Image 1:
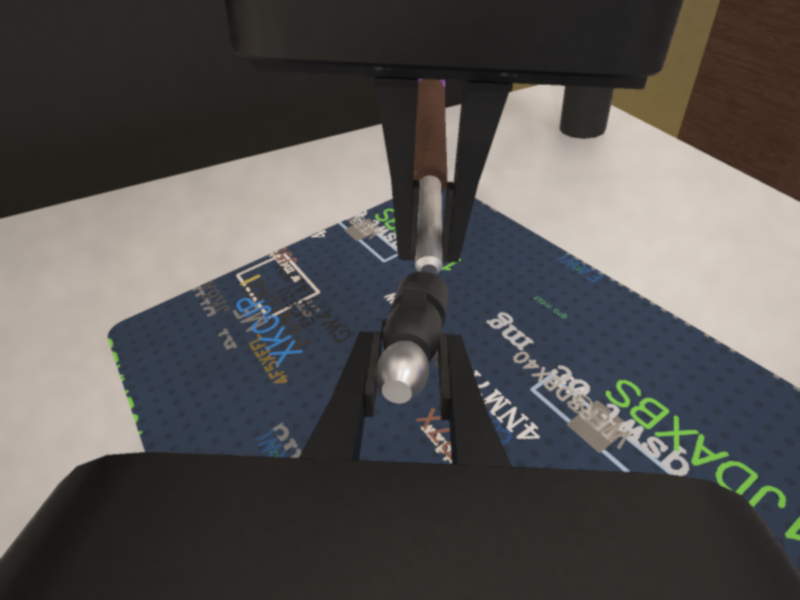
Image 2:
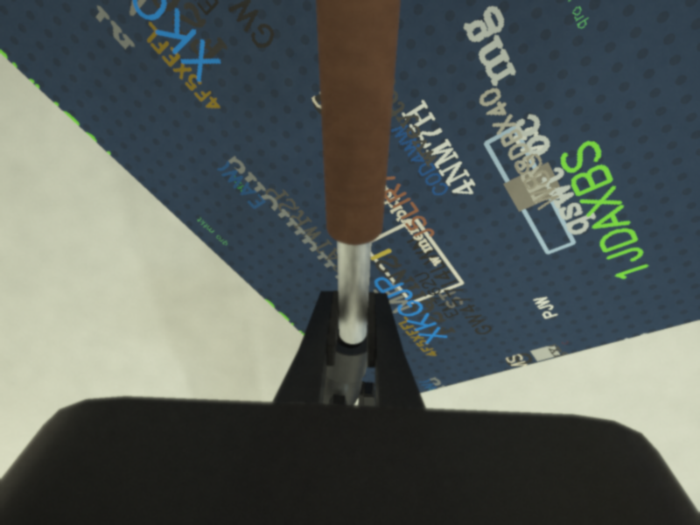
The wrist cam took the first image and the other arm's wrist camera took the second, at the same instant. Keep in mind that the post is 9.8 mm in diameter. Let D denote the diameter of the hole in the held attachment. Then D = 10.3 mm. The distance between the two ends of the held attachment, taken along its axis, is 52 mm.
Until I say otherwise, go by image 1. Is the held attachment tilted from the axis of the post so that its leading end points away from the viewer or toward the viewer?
away
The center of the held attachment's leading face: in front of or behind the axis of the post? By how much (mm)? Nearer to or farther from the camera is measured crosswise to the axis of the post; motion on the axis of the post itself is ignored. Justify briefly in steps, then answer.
Image 1: leading end at [423, 294], post at [428, 269]
Image 2: leading end at [348, 339], post at [352, 335]
Let g be the gap along the axis, d the offset away from image 1's camera, and s the offset to the right in image 1
s ≈ -1.9 mm
In image 1 it looks 8.5 mm out along the axis: 0.71 g + 0.7 d + 0.01 s = 8.5
In image 2 it looks 1.5 mm out along the axis: 0.57 g - 0.82 d + 0.06 s = 1.5
Solving: g = 8.3 mm, d = 3.8 mm
Final answer: 3.8 mm behind
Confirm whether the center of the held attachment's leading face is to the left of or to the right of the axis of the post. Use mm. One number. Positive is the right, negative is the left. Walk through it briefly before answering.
Leading end at [423, 294], post at [428, 269]
Gap along the axis ≈ 8.3 mm
Pushed straight on, it lands at [423, 277]
Its miss has a component of 5.1 px to the left
Scale that way ≈ 2.76 px/mm
Offset = 5.1 / 2.76 = 1.8 mm
Final answer: -1.8
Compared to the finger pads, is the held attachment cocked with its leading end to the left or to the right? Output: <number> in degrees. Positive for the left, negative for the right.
-8
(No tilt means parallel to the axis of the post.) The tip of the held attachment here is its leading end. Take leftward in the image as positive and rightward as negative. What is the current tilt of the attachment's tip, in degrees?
-7°
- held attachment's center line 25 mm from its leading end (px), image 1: [412, 334]
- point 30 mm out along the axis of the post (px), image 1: [428, 337]
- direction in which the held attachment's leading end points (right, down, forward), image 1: [0.18, -0.51, 0.84]
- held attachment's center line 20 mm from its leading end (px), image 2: [341, 377]
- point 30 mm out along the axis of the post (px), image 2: [352, 376]
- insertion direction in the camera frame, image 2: [0.00, -0.70, -0.72]
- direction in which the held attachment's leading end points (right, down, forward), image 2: [0.16, -0.87, -0.47]
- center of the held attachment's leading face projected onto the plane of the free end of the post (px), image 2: [348, 326]
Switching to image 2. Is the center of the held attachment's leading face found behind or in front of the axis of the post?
behind
